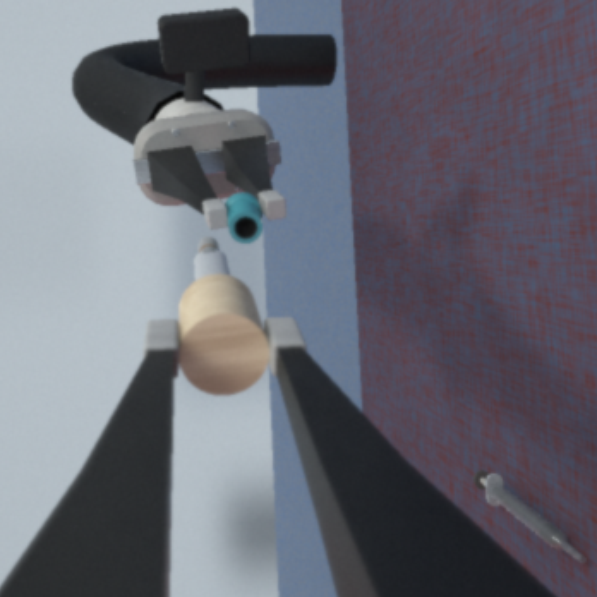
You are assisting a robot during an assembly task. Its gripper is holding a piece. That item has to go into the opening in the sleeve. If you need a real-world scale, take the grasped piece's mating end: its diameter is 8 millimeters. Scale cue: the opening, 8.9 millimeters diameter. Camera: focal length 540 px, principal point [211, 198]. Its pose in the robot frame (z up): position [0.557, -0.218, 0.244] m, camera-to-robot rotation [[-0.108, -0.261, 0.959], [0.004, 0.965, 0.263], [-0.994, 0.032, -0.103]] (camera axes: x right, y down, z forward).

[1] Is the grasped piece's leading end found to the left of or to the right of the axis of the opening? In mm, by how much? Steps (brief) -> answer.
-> Leading end at [208, 246], opening at [245, 227]
Gap along the axis ≈ 2.6 mm
Pushed straight in, it lands at [208, 243]
Its miss has a component of 39.0 px left
Scale that way ≈ 2.53 px/mm
Offset = 39.0 / 2.53 = 15.4 mm
=> 15.4 mm left

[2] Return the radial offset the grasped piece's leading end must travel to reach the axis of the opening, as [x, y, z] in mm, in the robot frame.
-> [-1.6, -6.6, -14.8]

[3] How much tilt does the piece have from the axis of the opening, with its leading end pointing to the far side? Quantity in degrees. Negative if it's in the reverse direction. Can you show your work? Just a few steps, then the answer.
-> If it were straight, the piece would be seen about 21° from end-on
It's seen about 19° from end-on
Its tail end leans 21 - 19 = 2° to the near side, so its leading end points to the far side
=> 2

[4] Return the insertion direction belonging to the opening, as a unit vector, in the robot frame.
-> [0.99, -0.02, -0.10]

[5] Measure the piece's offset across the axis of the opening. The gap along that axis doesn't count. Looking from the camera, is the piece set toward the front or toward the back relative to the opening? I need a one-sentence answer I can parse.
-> It is set toward the back.

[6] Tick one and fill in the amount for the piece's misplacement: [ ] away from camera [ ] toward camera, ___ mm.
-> Away from camera, 5.1 mm

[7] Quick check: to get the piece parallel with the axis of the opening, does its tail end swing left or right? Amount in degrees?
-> 3° left

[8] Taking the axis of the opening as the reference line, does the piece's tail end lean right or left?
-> Right

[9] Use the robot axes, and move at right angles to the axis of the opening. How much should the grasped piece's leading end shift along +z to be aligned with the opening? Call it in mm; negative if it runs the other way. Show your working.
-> Move right ≈ 15.4 mm, along [-0.10, -0.10, -0.99]
Move to the far side ≈ -5.1 mm, along [0.00, 1.00, -0.10]
z: 15.4 × -0.99 + -5.1 × -0.1 = -14.7 mm
=> -14.7

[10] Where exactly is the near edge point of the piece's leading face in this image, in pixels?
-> [207, 236]

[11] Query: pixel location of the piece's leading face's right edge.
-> [217, 244]

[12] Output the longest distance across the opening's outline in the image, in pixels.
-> 23

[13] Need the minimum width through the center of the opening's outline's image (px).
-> 21

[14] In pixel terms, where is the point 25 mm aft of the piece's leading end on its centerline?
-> [211, 268]

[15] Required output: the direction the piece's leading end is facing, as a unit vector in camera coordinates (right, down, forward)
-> [-0.05, -0.23, 0.97]
